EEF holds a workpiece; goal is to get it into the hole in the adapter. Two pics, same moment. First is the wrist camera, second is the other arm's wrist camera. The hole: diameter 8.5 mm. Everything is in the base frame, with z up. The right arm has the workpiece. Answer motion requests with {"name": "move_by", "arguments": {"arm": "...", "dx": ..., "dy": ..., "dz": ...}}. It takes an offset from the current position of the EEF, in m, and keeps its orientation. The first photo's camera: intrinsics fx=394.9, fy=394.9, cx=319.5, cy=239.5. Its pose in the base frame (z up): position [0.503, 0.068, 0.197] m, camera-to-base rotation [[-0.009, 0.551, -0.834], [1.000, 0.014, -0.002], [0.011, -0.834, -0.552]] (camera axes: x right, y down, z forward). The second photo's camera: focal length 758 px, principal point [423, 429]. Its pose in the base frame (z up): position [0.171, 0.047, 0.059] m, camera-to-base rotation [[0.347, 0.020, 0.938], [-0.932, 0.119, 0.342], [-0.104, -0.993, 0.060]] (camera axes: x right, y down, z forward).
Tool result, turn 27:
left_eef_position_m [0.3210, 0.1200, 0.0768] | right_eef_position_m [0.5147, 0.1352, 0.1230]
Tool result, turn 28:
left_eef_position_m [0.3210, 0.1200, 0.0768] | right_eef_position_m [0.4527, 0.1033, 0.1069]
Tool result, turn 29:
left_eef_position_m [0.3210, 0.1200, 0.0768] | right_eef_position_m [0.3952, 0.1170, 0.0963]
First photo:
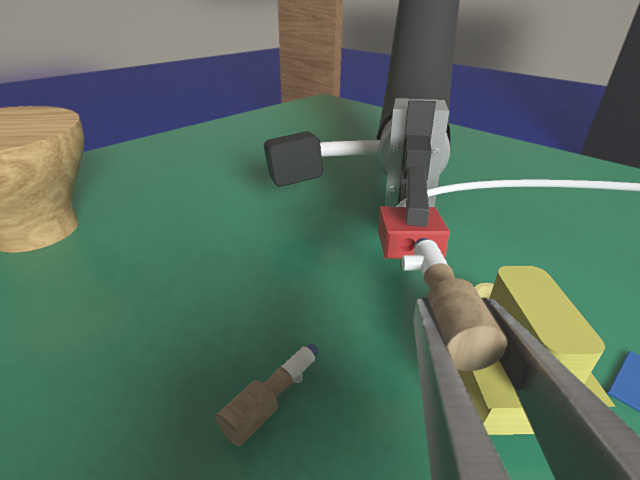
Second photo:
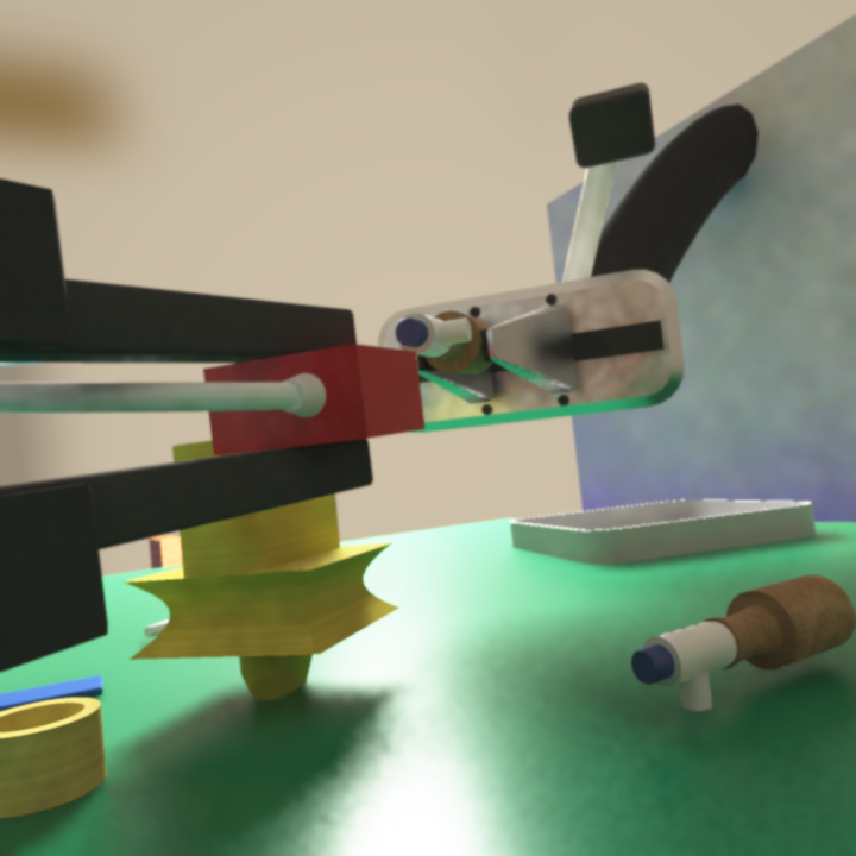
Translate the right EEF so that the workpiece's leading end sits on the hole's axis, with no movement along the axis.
{"name": "move_by", "arguments": {"arm": "right", "dx": 0.0012, "dy": 0.0000, "dz": -0.0159}}
